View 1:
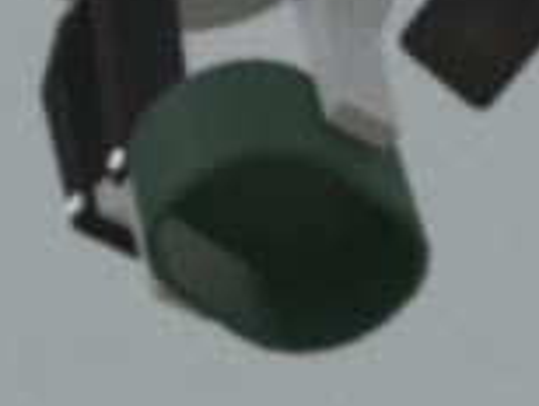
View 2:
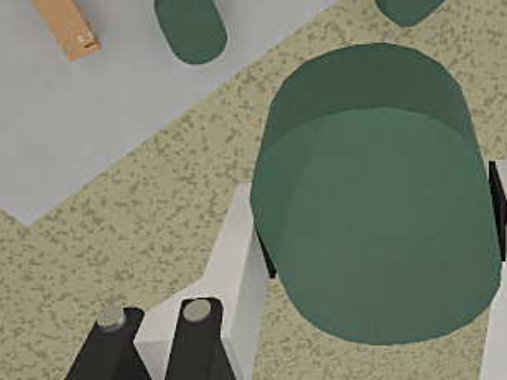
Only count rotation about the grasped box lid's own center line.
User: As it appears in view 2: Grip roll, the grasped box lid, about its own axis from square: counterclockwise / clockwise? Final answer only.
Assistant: Counterclockwise
